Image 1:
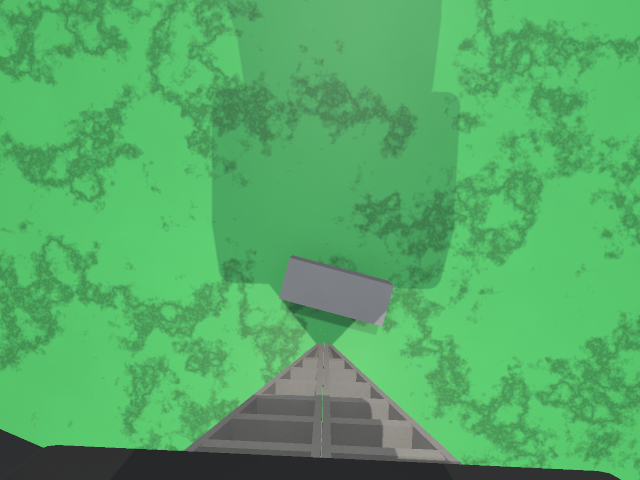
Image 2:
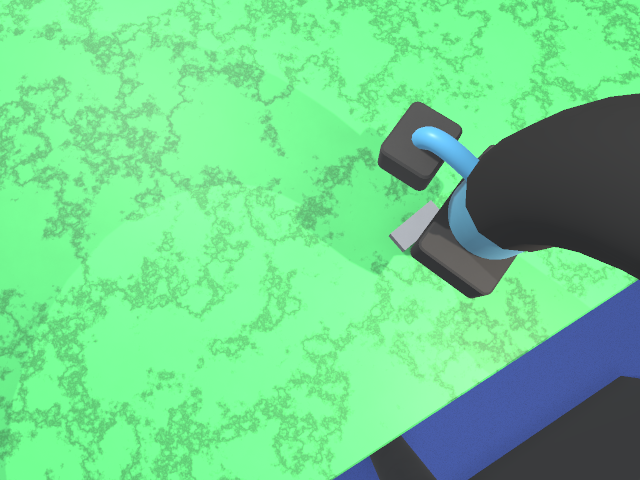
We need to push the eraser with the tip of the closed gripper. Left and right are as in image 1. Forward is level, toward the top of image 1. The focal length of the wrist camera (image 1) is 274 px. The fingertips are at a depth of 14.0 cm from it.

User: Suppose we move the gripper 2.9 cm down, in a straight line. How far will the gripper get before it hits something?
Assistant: About 0.7 cm
